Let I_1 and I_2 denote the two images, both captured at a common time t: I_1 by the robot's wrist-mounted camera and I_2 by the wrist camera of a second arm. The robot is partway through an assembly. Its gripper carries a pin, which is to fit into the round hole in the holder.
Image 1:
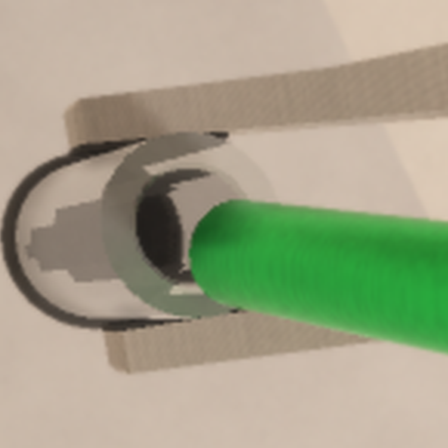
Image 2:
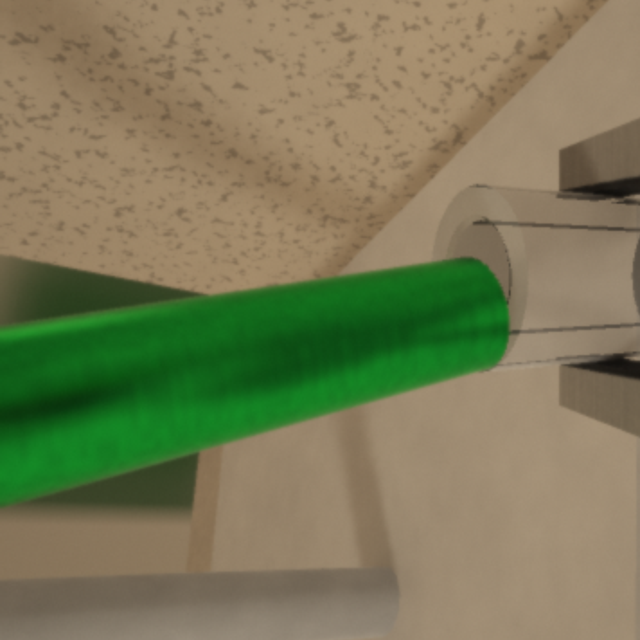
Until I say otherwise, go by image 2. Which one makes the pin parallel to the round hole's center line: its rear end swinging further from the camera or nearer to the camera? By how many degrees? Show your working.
If it were straight, the pin would be seen about 59° from end-on
It's seen about 55° from end-on
Its rear end leans 59 - 55 = 4° nearer to the camera, so its tip points further from the camera
=> Further, 4°
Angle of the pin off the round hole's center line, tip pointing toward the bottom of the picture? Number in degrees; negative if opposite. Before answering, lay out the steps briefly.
Tip at [473, 313]
30 mm back along its center line: [160, 381]
If it were straight, that would be at [148, 326]
The difference has a component of 53.1 px toward the bottom of the picture
At about 12.74 px/mm, that's 53.1 / 12.74 = 4.2 mm
Its rear end leans asin(4.2 / 30) = 8° that way, so its tip points toward the top of the picture
=> -8
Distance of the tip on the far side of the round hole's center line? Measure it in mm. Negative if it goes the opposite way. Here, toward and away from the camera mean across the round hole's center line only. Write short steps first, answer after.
Image 2: tip at [473, 313], round hole at [474, 278]
Image 1: tip at [239, 253], round hole at [195, 225]
Let g be the gap along the axis, d the offset away from image 2's camera, and s the offset downward in image 2
s ≈ 3.8 mm
In image 2 it looks 0.2 mm out along the axis: 0.86 g + 0.51 d - 0.01 s = 0.2
In image 1 it looks 4.1 mm out along the axis: 0.36 g - 0.93 d + 0.01 s = 4.1
Solving: g = 2.3 mm, d = -3.5 mm
=> -3.5
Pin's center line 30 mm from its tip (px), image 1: [398, 279]
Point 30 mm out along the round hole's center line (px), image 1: [316, 207]
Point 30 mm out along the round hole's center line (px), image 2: [171, 280]
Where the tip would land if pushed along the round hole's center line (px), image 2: [491, 312]
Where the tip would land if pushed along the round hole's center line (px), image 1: [231, 254]
